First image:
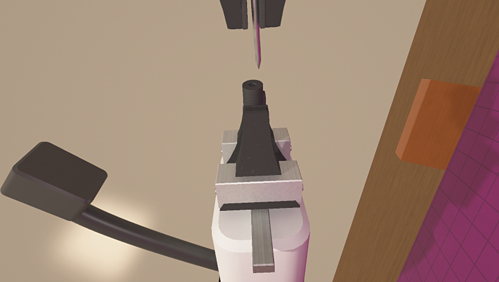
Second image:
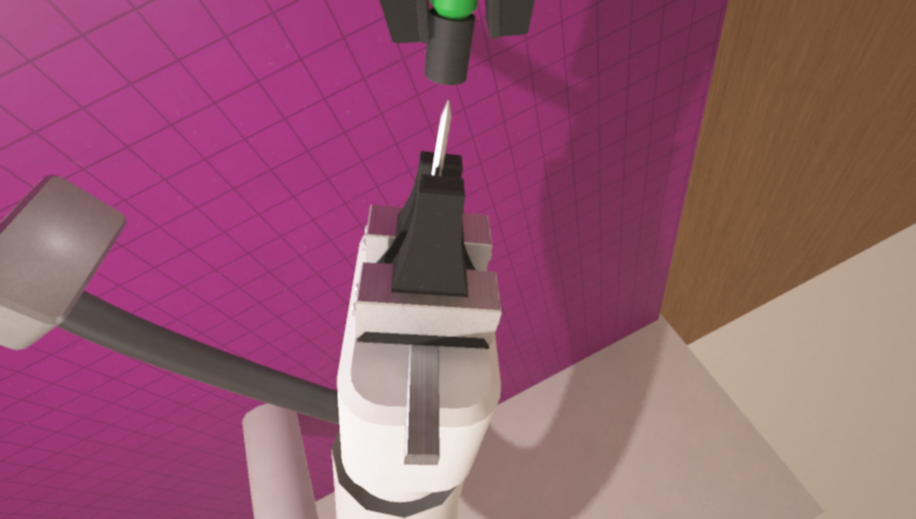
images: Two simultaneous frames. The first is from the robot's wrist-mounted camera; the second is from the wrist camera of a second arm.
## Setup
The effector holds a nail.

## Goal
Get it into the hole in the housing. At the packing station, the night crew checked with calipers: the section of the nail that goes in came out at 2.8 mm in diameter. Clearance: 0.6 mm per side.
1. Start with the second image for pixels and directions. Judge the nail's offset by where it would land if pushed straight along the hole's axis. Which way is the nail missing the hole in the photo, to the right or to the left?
It's missing it to the right.
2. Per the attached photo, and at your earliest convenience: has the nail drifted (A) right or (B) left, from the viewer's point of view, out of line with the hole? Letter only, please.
A
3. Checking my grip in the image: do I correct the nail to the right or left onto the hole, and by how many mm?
Left, 1 mm
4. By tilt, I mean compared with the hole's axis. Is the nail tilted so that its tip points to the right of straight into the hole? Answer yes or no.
yes
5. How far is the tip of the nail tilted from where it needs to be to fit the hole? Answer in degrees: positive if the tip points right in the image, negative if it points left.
+2°
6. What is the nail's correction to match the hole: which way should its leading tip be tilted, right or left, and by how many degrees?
Left, 2 degrees
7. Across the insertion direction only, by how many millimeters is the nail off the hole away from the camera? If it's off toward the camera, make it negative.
+3 mm
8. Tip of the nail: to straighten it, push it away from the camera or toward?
Toward
